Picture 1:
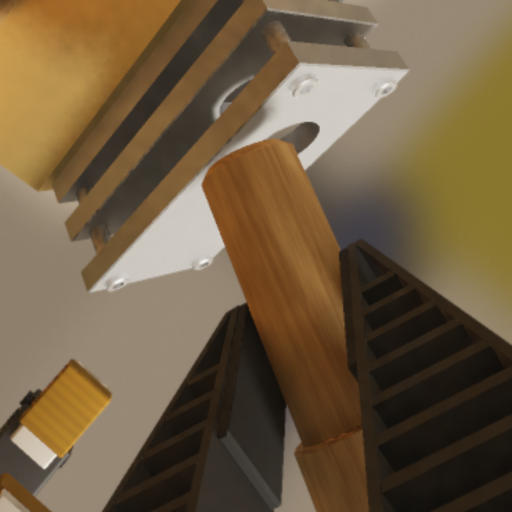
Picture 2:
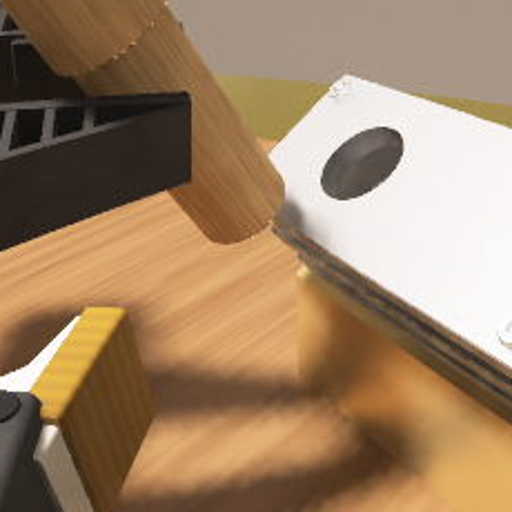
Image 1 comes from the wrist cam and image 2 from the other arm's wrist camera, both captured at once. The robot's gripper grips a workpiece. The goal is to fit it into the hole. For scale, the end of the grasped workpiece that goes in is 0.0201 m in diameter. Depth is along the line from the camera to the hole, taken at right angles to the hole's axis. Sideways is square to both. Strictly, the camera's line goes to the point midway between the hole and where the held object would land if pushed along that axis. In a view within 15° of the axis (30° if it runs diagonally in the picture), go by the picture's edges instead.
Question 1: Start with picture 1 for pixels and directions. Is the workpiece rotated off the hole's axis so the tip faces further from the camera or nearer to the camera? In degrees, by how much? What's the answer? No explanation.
Nearer, 8°
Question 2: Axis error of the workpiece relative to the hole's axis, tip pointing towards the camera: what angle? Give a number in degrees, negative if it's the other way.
+8
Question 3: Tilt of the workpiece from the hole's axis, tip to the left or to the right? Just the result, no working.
Right
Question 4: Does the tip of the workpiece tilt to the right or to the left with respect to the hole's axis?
Right
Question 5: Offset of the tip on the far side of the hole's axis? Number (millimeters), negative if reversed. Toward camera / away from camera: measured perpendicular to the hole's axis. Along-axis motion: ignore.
-23.7
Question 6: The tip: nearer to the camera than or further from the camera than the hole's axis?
Nearer
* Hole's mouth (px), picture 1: (282, 146)
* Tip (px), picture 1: (244, 157)
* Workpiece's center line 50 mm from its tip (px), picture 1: (350, 409)
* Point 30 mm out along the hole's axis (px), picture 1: (342, 259)
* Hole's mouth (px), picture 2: (361, 162)
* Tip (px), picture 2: (246, 210)
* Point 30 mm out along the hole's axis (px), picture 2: (284, 61)
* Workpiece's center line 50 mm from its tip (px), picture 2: (114, 34)
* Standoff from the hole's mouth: 7.3 mm
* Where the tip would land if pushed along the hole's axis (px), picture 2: (266, 230)
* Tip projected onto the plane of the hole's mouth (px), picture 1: (229, 128)
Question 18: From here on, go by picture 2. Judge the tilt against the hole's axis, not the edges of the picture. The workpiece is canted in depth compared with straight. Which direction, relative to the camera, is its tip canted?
Away from the camera
